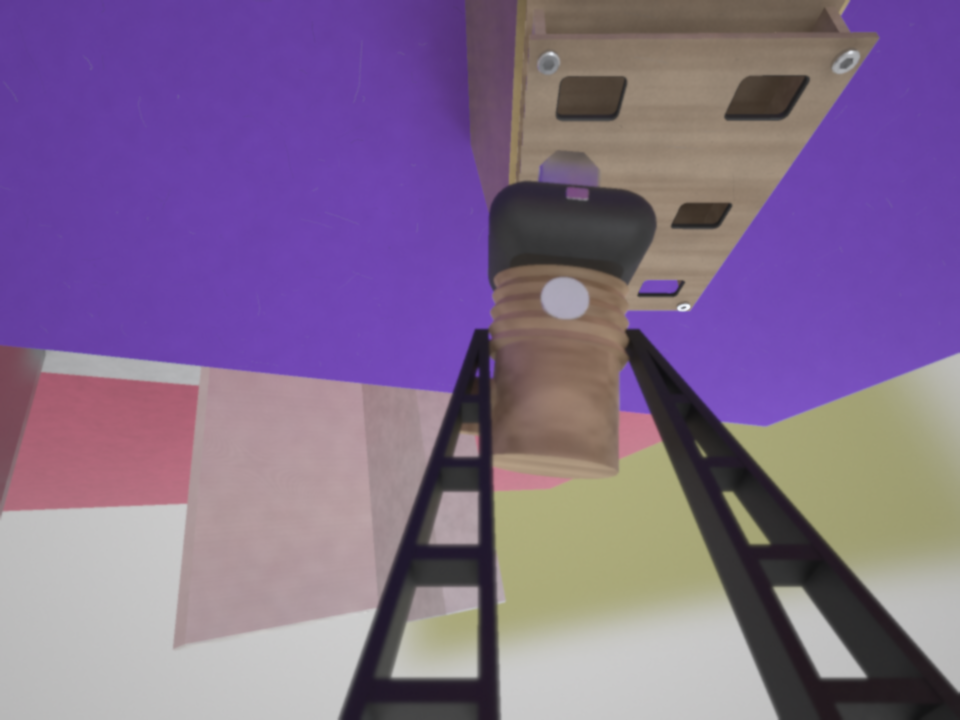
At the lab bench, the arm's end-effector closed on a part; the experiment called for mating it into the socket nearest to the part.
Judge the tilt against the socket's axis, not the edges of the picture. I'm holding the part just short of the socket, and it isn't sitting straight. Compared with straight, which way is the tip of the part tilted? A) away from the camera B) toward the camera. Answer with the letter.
B
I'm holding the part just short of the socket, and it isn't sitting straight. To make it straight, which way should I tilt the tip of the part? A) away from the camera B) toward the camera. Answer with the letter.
A
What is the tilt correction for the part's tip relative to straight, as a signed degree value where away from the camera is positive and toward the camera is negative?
+4°
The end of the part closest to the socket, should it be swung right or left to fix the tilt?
It should be swung left.
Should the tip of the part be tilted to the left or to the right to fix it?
The tip should be tilted to the left.
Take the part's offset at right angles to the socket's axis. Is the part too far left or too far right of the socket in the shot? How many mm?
Left, 8.1 mm
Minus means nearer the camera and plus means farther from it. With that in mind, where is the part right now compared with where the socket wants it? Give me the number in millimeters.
+5.8 mm
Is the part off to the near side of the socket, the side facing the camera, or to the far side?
far
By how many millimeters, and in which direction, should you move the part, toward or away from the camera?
5.8 mm toward the camera
